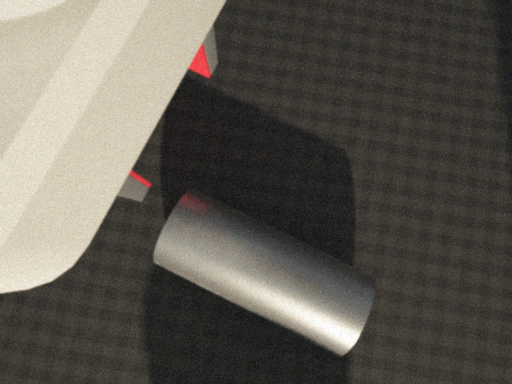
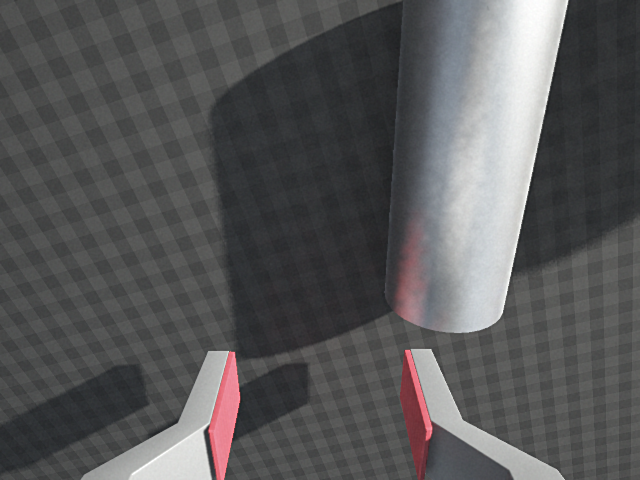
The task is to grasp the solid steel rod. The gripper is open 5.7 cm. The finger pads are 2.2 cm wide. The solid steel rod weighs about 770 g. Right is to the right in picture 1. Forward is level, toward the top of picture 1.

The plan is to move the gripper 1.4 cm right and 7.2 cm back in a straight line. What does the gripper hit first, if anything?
The solid steel rod
